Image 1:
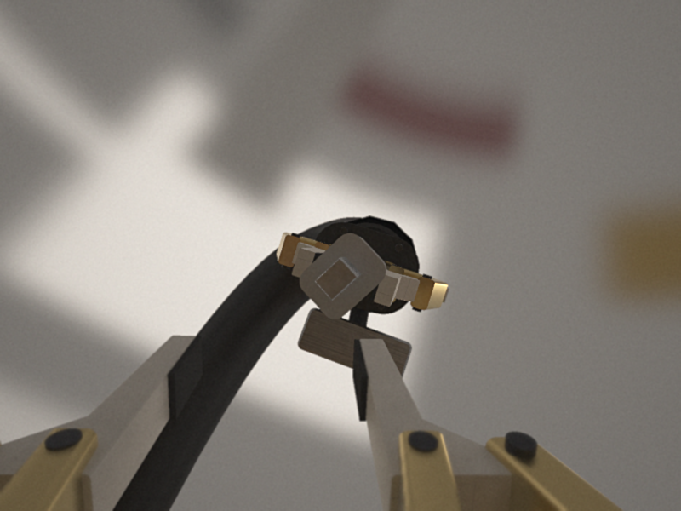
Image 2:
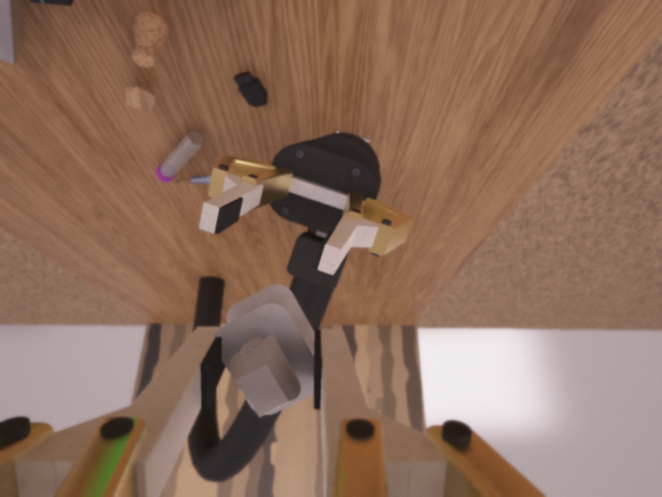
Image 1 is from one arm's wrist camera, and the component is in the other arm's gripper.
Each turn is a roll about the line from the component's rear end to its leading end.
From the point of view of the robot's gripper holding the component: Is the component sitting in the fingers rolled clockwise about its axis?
No

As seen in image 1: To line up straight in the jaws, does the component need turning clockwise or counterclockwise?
Counterclockwise

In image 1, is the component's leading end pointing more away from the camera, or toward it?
Toward

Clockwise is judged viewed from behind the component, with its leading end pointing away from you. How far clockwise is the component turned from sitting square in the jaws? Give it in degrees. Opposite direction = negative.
-30
